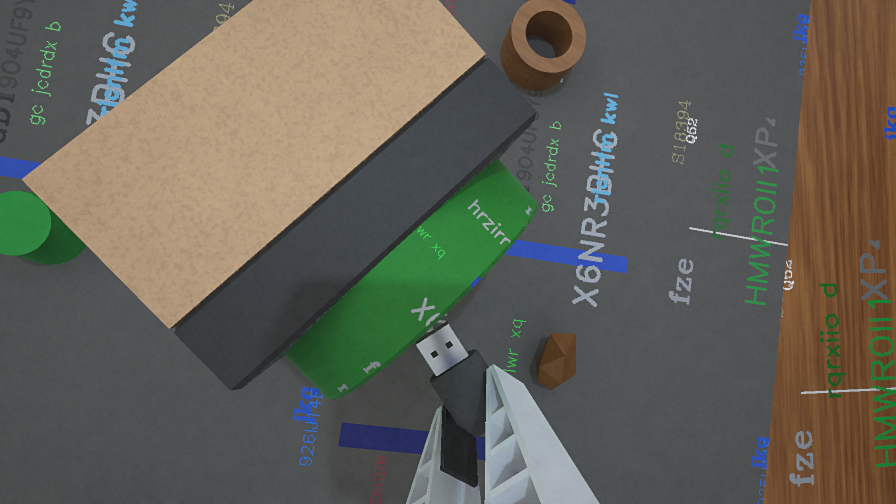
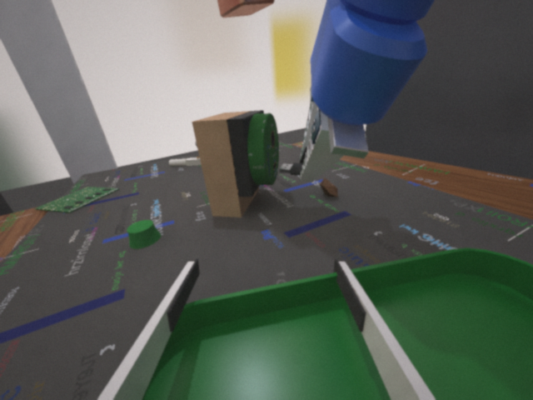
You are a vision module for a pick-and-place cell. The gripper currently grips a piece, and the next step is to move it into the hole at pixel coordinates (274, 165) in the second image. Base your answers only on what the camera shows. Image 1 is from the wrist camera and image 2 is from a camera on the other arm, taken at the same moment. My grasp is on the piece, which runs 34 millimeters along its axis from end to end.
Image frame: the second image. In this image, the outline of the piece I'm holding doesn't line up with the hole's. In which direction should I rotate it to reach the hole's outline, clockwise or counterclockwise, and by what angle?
Clockwise, 8°.

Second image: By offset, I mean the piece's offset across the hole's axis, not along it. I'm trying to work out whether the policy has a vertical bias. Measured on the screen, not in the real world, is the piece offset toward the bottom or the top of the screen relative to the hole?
Bottom

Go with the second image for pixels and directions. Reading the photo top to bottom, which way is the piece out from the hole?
Toward the bottom

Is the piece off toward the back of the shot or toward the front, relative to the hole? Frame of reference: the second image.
Toward the front

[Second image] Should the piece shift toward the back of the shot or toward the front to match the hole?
Toward the back

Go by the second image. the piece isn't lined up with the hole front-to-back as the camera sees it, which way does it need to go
back, away from the camera

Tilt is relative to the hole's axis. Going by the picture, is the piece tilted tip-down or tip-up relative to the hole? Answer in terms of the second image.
tip-up

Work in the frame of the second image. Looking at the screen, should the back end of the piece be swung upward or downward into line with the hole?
upward

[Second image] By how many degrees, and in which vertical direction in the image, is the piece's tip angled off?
3° up

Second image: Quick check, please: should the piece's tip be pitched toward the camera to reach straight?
Yes

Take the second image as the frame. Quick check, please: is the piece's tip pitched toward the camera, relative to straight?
No

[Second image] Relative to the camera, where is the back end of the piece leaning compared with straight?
Toward the camera

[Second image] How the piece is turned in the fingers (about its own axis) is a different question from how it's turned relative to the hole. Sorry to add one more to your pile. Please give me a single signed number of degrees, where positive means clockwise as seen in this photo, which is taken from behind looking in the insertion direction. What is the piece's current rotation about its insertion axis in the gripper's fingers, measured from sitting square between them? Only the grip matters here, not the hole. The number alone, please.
23
